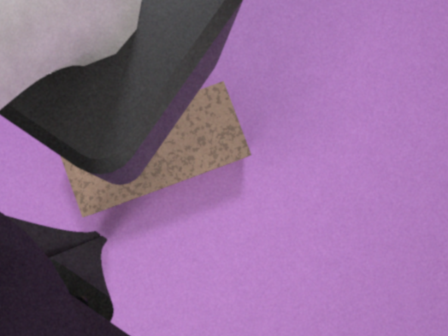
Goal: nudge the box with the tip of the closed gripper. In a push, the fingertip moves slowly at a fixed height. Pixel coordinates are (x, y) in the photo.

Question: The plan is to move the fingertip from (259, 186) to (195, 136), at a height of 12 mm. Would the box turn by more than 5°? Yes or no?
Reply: Yes
